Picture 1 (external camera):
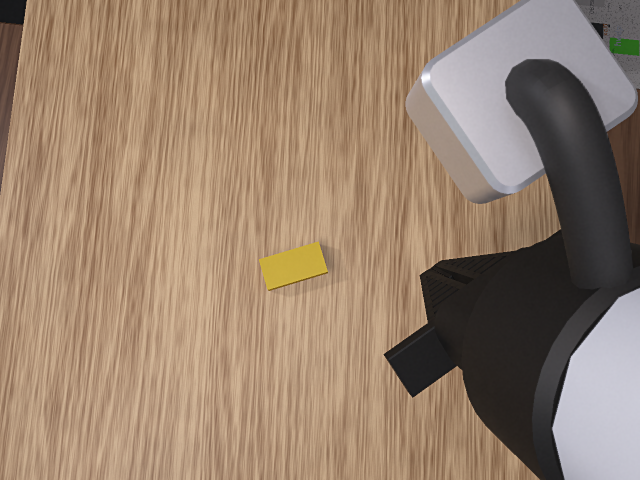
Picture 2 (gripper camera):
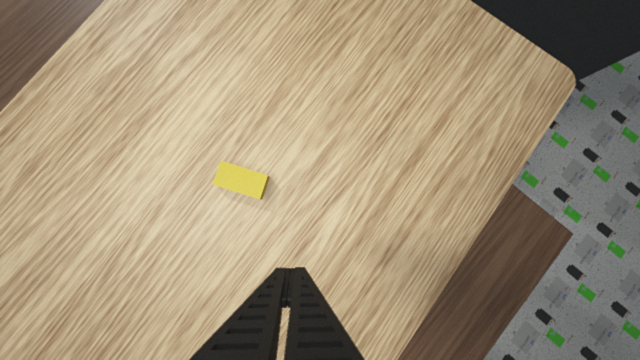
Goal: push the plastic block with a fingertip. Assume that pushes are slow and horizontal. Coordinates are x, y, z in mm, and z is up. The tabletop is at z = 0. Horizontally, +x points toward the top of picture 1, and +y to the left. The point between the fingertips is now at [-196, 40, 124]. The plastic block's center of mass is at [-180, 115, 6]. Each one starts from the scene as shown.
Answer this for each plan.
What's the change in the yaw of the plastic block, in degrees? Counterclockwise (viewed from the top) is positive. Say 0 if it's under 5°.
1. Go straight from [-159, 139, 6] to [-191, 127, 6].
49
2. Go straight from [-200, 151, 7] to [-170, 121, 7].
-20
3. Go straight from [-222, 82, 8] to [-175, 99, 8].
25
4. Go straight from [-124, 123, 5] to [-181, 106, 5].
-26
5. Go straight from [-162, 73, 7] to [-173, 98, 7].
0
